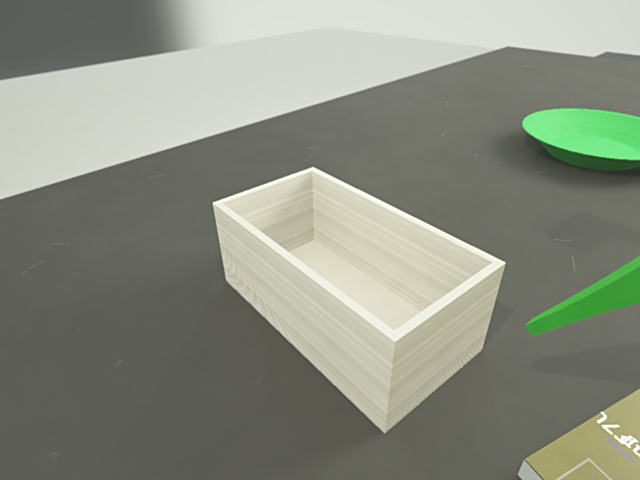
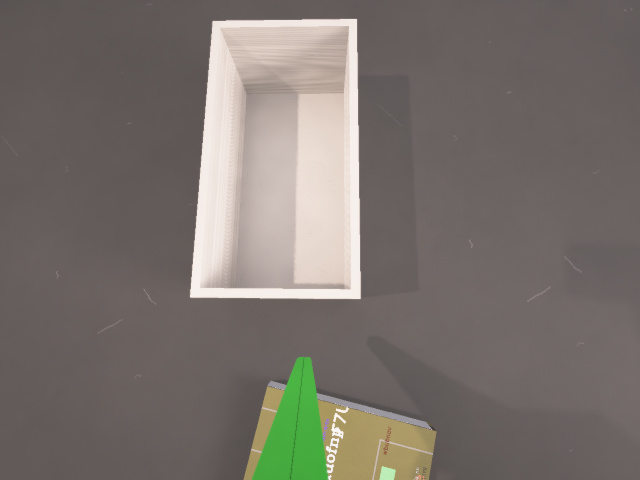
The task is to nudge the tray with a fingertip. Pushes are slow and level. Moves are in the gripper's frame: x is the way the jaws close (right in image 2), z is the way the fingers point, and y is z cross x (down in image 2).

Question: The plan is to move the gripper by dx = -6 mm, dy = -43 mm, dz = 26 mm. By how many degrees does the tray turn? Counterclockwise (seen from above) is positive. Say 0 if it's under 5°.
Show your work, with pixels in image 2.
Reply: The push goes from [304, 360] to [293, 245].
In image 2, it goes mostly up.
The center of mass is at [288, 175]. Projected to the push's height, it's at [281, 152].
The push's line passes through the center of mass.
Pushing up, through the center of mass, slides it with almost no turn.
Answer: 0

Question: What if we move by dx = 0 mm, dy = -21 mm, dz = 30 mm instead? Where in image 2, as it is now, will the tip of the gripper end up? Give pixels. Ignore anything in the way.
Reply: [308, 285]

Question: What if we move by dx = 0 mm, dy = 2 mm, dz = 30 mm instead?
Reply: [308, 322]
